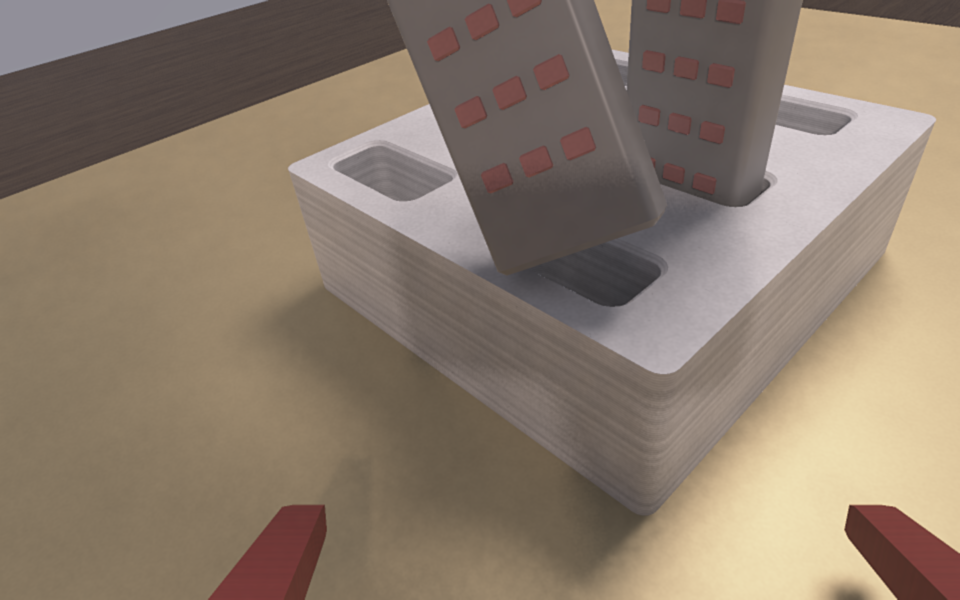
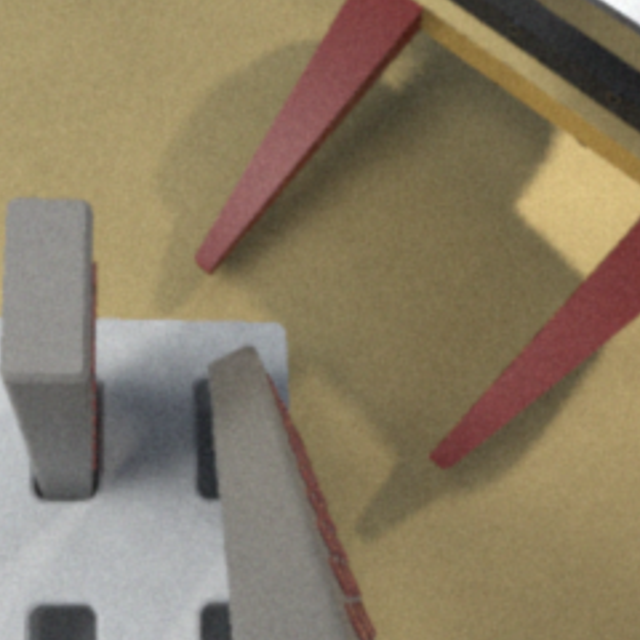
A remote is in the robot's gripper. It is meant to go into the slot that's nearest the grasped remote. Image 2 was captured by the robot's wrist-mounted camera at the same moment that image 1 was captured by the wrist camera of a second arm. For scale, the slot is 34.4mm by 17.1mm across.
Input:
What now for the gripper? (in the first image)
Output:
Swing the remote's tail end 21.2° to the right and 26.6° nearer to the camera, pivoting on its tip. Twist it 27.9° clockwise, as seen from its tail end. Move the remote 2 mm to the left and 10 mm further from the camera. Then push it straight in.

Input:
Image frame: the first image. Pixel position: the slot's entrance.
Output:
[571, 252]

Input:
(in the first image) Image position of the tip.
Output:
[582, 245]

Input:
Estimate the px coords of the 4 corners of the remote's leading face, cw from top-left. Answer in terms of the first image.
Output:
[504, 276], [525, 261], [663, 213], [653, 226]

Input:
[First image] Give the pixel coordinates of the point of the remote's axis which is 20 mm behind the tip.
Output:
[542, 141]

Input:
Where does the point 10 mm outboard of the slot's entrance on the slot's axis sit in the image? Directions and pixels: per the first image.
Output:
[571, 209]

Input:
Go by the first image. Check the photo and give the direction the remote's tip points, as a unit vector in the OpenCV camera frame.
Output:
[0.38, 0.91, 0.15]

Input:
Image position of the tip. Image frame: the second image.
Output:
[254, 402]

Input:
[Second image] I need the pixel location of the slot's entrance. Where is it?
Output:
[227, 437]

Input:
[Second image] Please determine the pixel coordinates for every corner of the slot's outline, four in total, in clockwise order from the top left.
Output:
[195, 376], [256, 377], [261, 499], [198, 499]

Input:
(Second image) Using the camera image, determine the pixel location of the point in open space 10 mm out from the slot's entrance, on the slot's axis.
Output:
[233, 428]

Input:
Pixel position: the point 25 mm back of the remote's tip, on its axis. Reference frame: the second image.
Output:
[261, 433]

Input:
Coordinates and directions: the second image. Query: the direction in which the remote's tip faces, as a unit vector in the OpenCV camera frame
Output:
[0.00, -0.29, 0.96]

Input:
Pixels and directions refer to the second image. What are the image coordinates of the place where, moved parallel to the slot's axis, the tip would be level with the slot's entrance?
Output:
[248, 410]

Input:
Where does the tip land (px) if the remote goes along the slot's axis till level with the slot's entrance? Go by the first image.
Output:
[582, 281]
